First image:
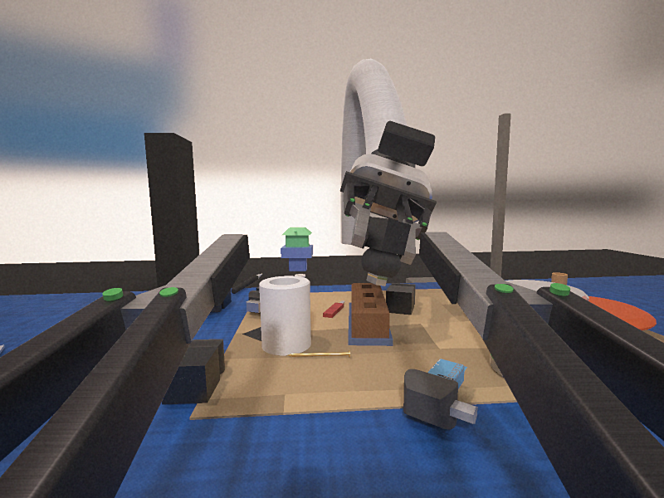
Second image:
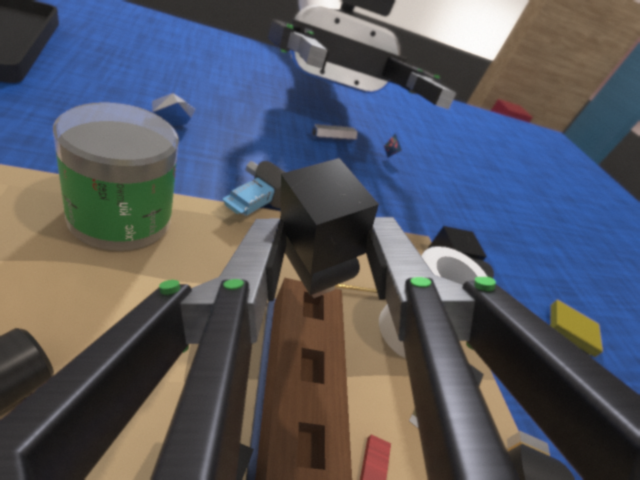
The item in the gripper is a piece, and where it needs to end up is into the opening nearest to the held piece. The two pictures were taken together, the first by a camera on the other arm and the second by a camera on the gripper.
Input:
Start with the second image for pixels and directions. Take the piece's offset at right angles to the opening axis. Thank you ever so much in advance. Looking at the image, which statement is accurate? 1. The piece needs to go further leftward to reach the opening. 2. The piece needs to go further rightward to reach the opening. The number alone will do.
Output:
2

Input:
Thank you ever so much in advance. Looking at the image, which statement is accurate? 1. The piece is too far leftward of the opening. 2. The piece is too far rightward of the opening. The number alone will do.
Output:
1

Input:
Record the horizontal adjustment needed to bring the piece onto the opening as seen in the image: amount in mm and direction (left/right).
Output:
3.9 mm right

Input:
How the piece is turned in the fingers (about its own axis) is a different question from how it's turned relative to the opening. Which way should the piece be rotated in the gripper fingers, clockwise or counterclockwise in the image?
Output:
Clockwise

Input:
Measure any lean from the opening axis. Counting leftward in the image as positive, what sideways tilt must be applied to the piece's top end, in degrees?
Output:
-10°

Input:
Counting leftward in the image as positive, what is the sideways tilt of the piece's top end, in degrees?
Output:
10°

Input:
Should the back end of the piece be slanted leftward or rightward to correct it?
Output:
It should be slanted rightward.

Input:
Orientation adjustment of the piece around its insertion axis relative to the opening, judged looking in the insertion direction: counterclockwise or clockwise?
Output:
clockwise

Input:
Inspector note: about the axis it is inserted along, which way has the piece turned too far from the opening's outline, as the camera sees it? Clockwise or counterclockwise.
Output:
counterclockwise

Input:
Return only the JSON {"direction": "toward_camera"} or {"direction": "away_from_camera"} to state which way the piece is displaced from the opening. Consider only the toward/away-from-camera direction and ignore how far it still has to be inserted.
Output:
{"direction": "toward_camera"}

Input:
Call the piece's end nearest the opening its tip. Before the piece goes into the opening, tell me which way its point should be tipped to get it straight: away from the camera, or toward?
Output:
Toward

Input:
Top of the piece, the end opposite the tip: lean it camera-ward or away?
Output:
Away
